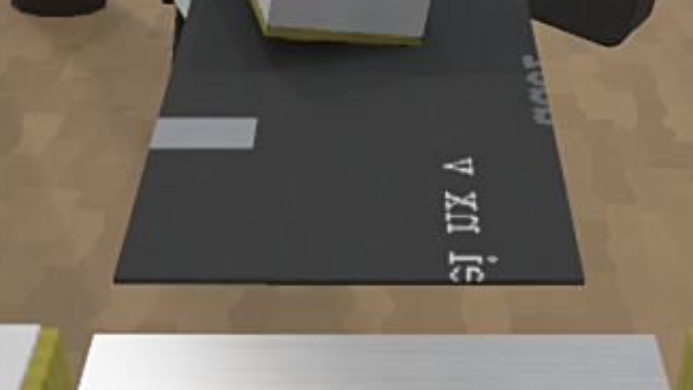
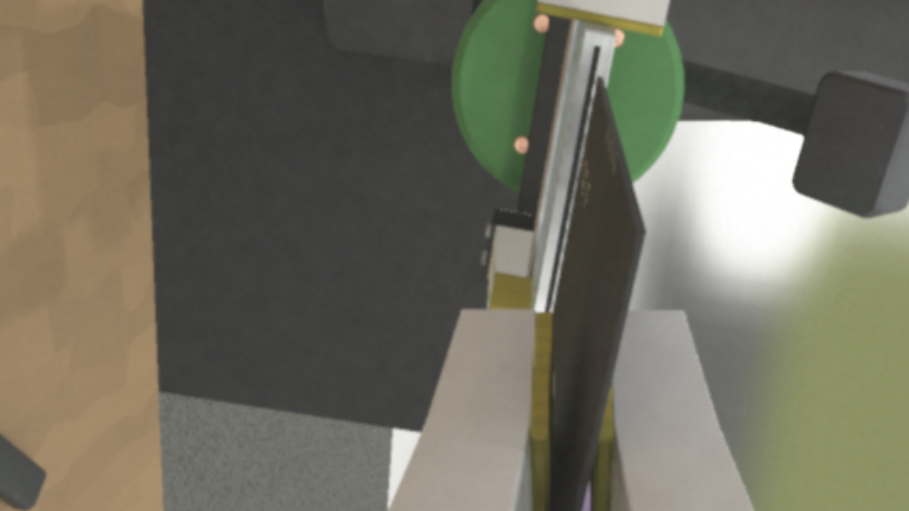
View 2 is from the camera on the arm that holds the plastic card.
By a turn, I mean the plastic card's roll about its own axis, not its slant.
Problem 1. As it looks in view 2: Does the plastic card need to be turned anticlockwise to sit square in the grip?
Yes
